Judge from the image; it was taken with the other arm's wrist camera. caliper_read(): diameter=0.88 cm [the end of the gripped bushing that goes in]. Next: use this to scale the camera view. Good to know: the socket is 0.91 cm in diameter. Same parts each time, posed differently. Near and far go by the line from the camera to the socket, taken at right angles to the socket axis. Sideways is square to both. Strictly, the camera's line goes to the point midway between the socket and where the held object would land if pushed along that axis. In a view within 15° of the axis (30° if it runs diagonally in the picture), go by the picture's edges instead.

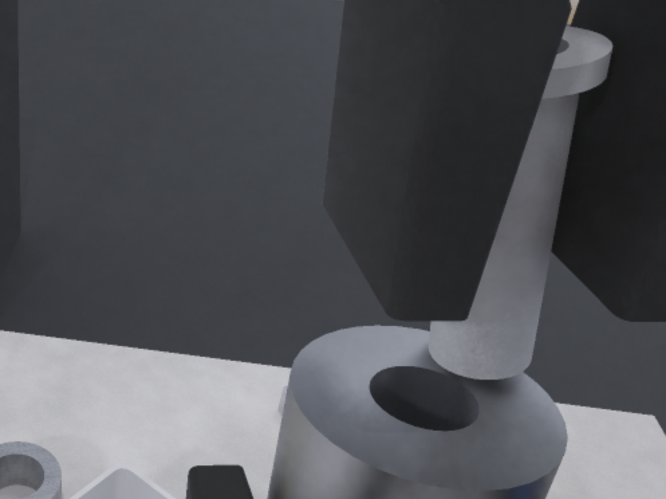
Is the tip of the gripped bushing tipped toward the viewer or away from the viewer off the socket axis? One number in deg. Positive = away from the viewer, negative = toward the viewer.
6.0
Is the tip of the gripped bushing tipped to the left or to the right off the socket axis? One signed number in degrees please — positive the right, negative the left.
7.9

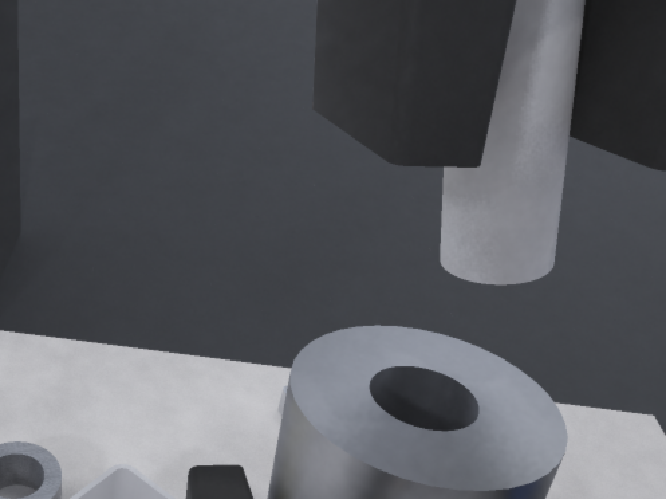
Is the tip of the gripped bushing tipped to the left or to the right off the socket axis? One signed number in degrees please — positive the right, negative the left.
10.9

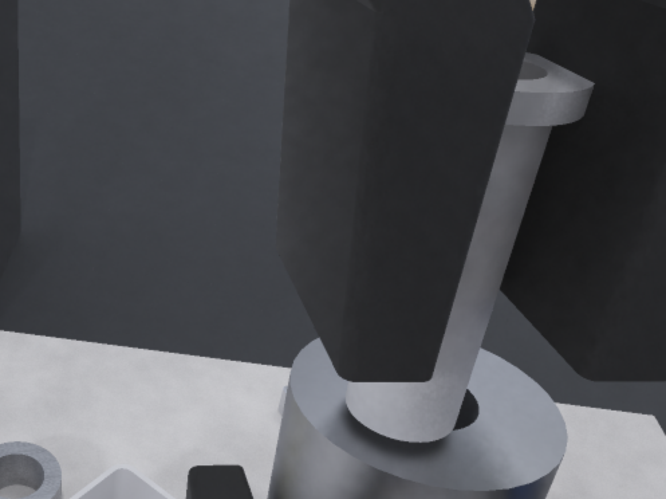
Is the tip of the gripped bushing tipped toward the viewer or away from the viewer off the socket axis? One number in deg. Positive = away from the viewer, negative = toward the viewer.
0.0
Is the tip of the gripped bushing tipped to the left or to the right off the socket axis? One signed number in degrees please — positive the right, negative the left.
0.0
